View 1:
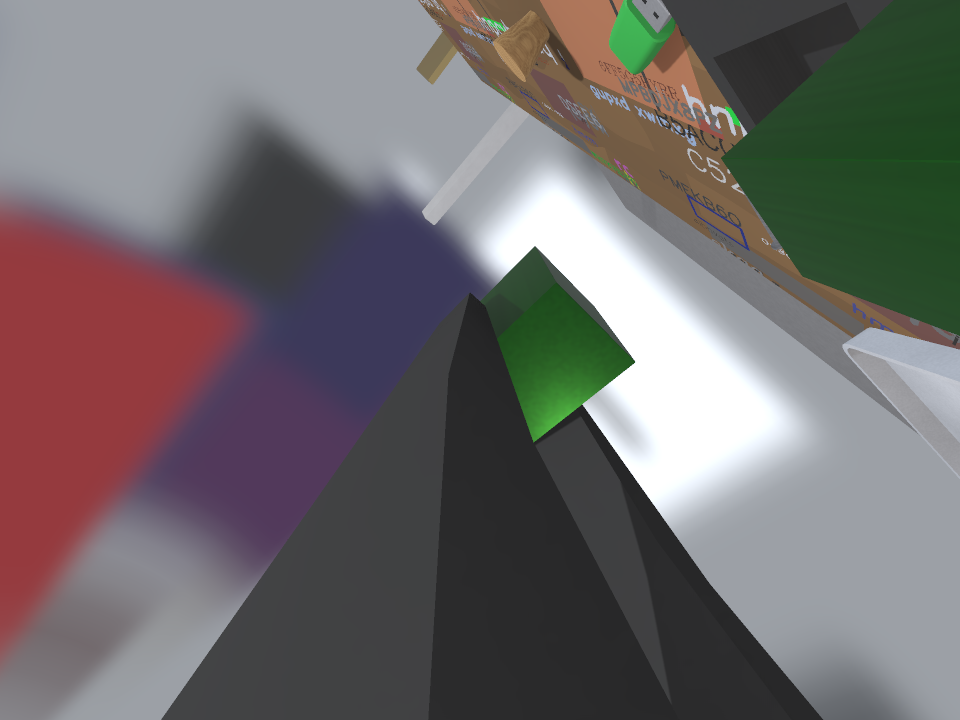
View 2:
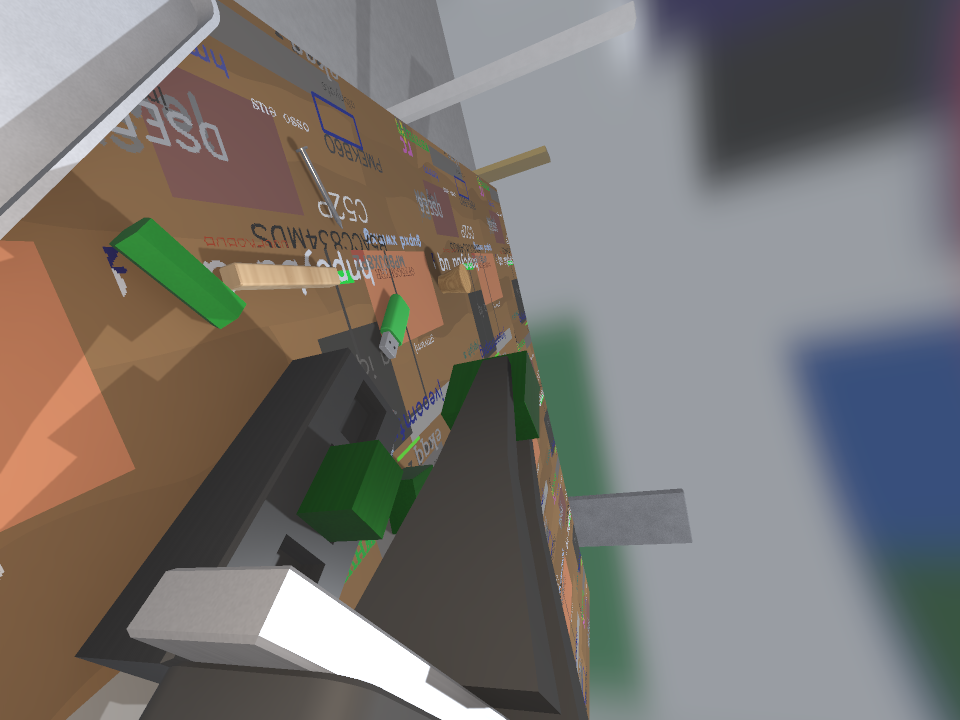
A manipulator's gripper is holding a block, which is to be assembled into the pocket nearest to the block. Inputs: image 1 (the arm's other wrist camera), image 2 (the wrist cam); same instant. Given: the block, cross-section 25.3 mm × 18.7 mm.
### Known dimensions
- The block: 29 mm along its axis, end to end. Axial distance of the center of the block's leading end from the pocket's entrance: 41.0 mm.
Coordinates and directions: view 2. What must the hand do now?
It's lined up and straight, so slide it straight in.
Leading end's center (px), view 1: (579, 297)
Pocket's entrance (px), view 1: (799, 97)
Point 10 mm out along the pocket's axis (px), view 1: (736, 154)
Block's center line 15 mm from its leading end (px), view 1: (518, 351)
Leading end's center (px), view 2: (457, 405)
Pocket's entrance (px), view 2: (364, 419)
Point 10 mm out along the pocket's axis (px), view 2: (386, 416)
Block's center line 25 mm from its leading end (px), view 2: (521, 394)
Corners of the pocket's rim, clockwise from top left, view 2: (363, 379), (386, 411), (366, 462), (338, 429)
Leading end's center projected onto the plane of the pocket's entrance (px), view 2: (364, 420)
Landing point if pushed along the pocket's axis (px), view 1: (800, 97)
